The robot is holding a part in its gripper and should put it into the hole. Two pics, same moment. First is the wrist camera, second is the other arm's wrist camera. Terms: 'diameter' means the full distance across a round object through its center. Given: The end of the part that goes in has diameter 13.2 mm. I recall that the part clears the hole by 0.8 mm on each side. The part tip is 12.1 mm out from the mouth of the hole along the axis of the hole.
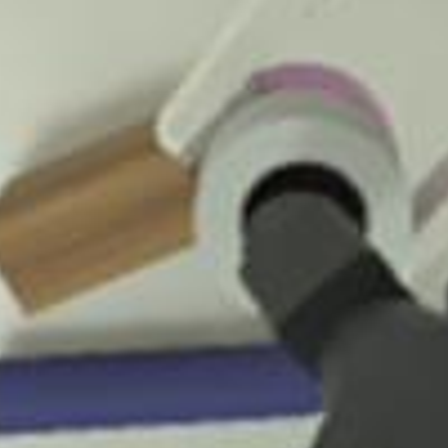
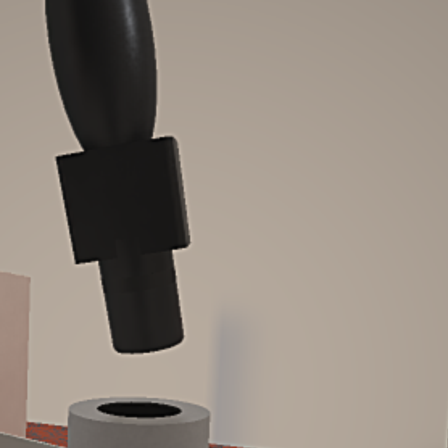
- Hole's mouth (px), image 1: (304, 222)
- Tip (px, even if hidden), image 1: (296, 244)
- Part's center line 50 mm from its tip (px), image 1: (430, 419)
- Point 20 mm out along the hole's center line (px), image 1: (306, 273)
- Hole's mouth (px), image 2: (139, 409)
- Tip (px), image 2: (149, 344)
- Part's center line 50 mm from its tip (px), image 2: (101, 40)
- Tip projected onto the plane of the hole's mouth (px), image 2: (146, 409)
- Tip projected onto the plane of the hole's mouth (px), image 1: (296, 214)
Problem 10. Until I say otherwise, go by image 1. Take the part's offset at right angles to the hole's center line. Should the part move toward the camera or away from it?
away
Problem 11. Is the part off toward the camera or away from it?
toward
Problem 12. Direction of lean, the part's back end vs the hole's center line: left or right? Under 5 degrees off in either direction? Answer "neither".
Right
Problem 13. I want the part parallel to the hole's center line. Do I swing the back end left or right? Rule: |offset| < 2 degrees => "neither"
Left
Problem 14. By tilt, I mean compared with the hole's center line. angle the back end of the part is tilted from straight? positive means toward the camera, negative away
-2°
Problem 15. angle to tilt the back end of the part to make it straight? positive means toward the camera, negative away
+2°
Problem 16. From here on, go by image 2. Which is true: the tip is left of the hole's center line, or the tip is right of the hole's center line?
Right
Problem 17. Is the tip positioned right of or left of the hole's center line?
Right
